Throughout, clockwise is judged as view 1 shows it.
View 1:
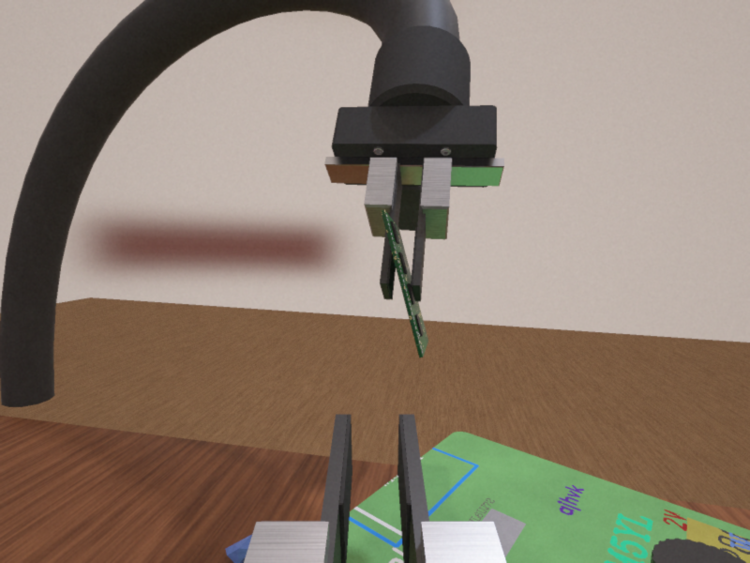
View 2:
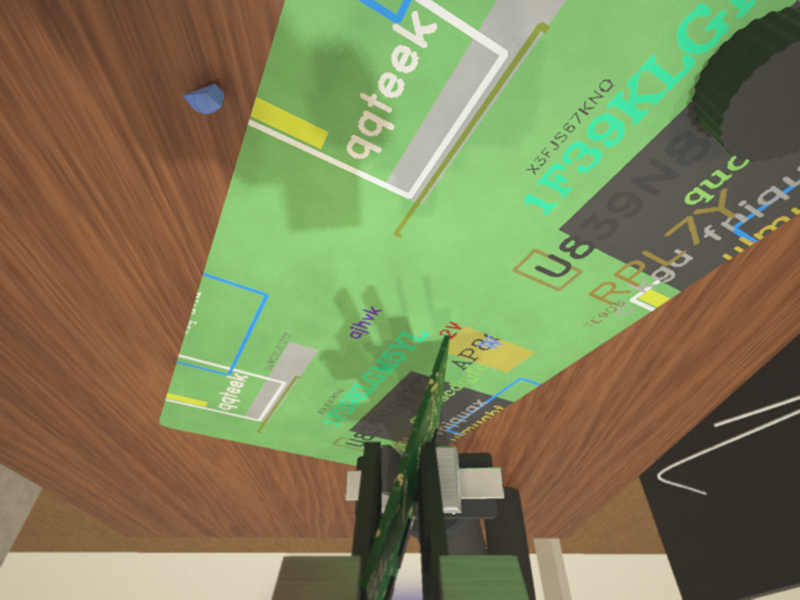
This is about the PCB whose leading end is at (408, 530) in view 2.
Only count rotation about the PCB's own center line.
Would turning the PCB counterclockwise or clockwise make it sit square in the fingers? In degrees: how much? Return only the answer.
18 degrees clockwise

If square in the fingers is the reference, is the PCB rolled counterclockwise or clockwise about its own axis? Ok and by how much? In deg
18 degrees counterclockwise
